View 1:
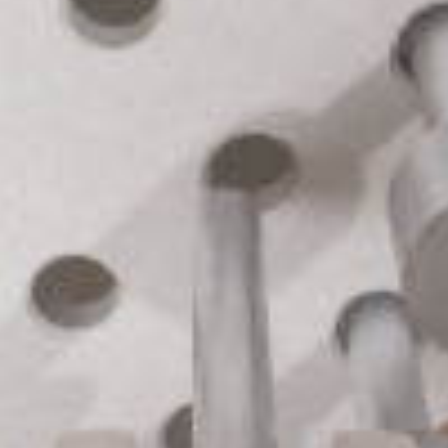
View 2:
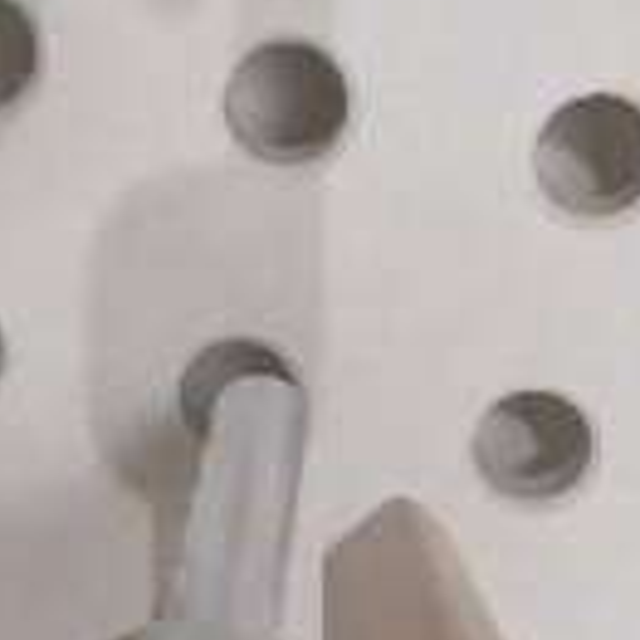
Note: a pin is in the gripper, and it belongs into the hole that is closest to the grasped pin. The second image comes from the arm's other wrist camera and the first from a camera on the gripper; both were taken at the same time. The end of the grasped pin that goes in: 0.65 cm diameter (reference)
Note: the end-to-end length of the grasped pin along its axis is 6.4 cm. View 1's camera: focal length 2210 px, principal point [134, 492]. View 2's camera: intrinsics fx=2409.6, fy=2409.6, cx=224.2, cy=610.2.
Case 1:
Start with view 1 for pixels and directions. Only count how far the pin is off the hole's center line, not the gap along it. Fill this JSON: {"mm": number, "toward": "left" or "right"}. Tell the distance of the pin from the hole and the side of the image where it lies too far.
{"mm": 2.7, "toward": "left"}
